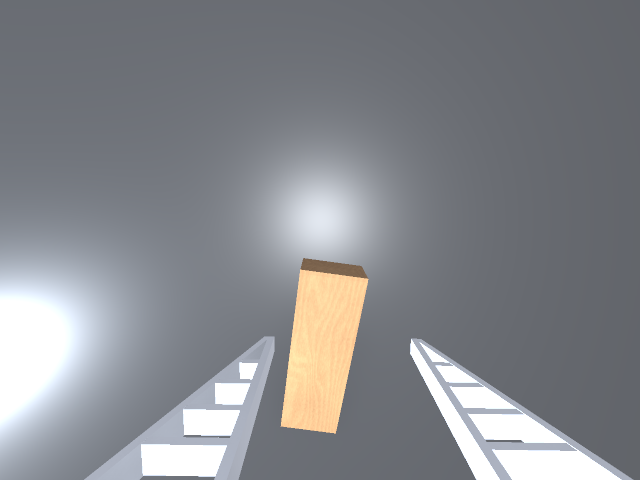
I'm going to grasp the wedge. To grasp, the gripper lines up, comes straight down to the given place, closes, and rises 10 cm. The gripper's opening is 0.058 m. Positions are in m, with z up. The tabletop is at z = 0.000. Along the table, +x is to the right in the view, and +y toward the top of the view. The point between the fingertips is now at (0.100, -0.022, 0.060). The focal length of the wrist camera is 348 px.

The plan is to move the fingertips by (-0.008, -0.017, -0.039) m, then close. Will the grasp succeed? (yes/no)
no
